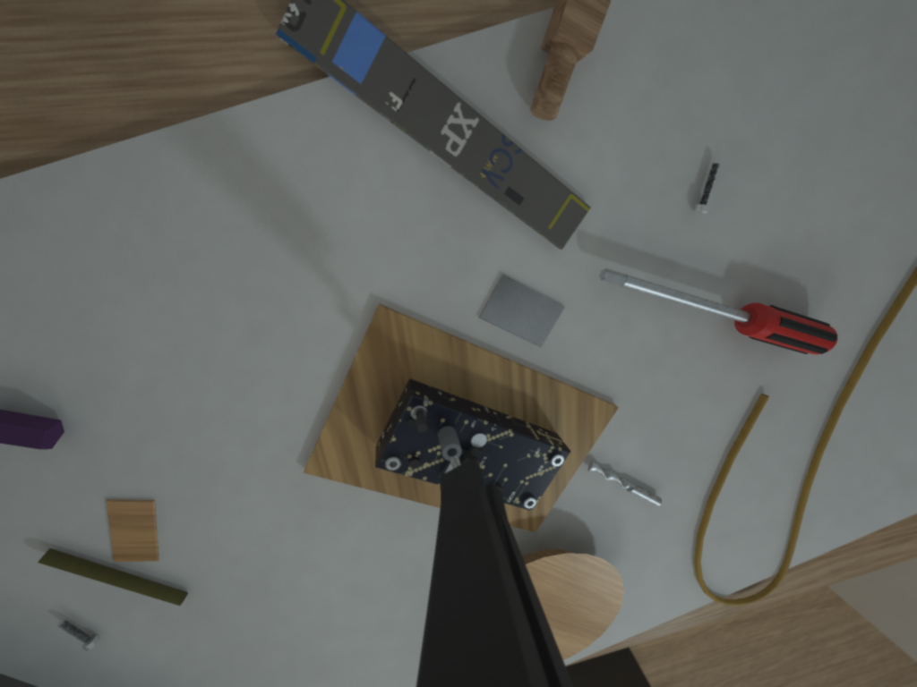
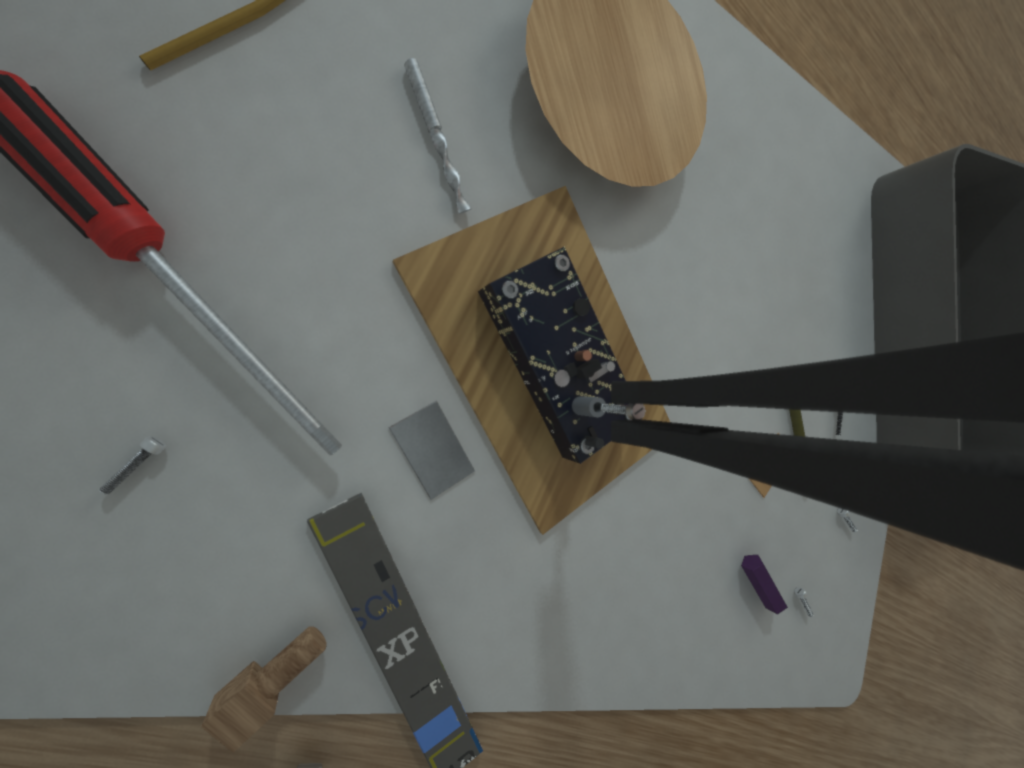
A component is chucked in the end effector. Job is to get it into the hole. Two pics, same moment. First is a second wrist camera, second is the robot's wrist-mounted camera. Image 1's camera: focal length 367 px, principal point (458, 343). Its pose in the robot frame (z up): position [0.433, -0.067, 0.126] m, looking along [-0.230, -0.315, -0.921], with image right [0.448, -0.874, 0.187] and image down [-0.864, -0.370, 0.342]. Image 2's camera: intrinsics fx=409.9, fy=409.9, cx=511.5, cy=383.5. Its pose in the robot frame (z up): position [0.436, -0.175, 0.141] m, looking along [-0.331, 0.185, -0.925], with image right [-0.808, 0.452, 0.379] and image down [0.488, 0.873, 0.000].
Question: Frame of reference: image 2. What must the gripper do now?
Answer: It's lined up and straight, so push it straight in.
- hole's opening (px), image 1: (452, 452)
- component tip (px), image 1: (454, 459)
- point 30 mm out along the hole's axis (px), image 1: (468, 512)
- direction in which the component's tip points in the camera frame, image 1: [-0.19, -0.34, 0.92]
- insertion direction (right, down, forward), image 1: [-0.19, -0.34, 0.92]
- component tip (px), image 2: (604, 407)
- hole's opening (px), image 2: (597, 407)
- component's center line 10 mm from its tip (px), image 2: (621, 409)
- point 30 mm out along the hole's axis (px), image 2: (653, 412)
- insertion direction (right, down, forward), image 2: [-0.38, 0.00, 0.93]
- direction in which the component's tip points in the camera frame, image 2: [-0.38, 0.00, 0.93]
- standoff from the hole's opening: 4 mm
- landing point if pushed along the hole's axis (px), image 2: (597, 407)
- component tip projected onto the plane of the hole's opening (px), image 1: (452, 452)
